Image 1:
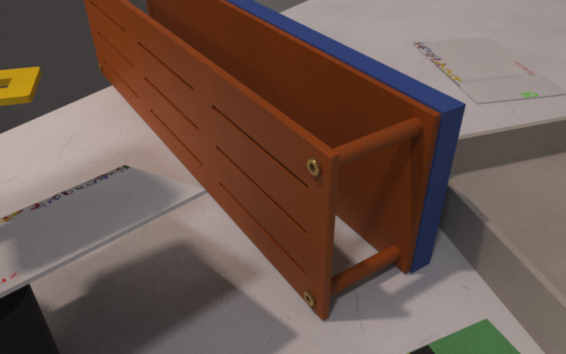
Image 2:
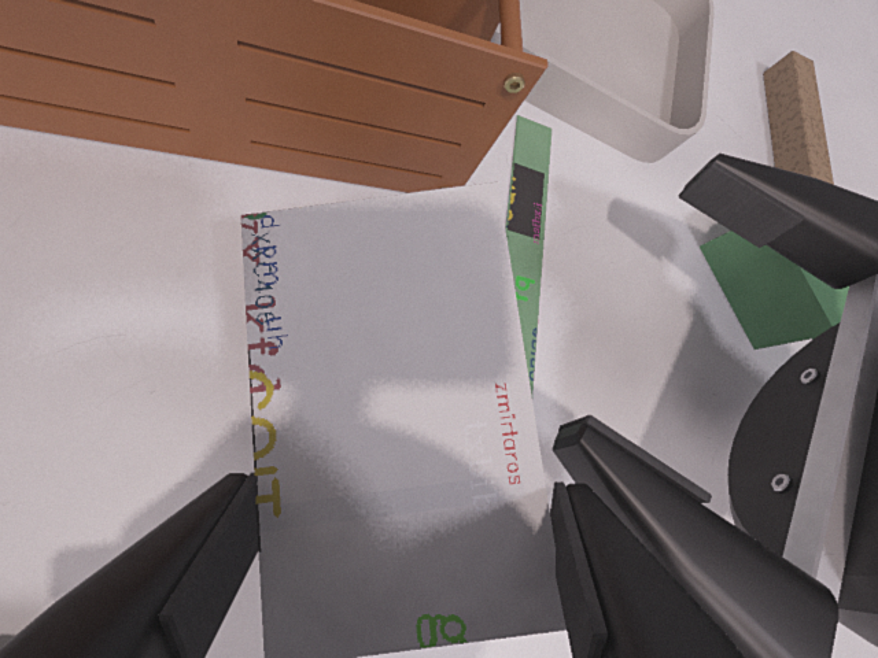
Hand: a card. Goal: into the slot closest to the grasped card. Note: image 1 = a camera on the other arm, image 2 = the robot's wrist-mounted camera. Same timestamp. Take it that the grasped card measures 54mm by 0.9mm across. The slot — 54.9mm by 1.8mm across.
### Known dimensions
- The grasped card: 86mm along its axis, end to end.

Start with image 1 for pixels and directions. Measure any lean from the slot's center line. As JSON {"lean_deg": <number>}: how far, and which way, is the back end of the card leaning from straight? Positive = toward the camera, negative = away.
{"lean_deg": 5}
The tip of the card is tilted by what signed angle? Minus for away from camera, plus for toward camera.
-5°
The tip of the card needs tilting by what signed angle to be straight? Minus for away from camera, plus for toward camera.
+5°
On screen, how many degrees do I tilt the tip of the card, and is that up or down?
5°, down
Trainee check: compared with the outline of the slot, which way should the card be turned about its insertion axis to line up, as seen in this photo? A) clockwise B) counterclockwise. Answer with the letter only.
A
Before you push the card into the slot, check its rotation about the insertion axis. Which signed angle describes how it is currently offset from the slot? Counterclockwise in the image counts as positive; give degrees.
+21°
